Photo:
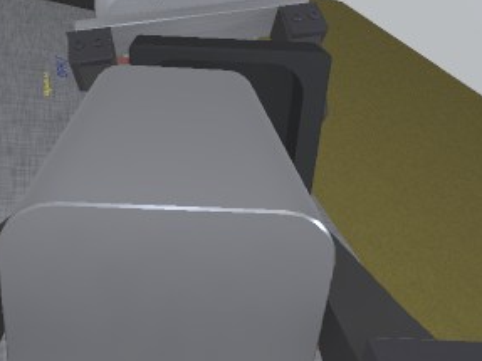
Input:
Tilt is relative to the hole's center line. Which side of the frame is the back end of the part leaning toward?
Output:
Right
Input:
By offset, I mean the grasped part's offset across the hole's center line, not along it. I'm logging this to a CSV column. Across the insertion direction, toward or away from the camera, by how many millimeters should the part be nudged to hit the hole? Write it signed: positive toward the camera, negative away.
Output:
-4
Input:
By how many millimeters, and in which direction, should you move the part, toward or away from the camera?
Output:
4 mm away from the camera
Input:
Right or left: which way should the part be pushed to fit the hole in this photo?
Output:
It should be pushed to the right.
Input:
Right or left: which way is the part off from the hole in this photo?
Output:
It's off to the left.
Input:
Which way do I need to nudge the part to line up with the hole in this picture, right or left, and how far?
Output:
Right, 17 mm
